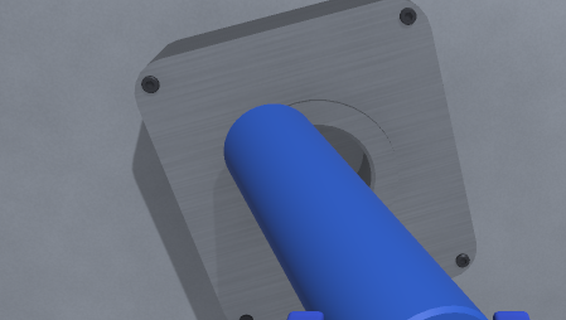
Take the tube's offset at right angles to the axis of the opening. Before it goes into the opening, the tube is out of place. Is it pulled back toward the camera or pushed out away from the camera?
Pulled back

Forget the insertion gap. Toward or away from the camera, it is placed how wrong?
Too much toward the camera

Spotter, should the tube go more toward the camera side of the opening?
No

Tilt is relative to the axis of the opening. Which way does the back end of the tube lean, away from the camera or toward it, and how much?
Away from the camera, 5 degrees.

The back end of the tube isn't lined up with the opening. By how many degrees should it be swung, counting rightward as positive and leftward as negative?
-17°

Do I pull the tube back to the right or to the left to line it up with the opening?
right

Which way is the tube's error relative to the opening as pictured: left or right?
Left

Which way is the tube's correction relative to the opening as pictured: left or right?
Right
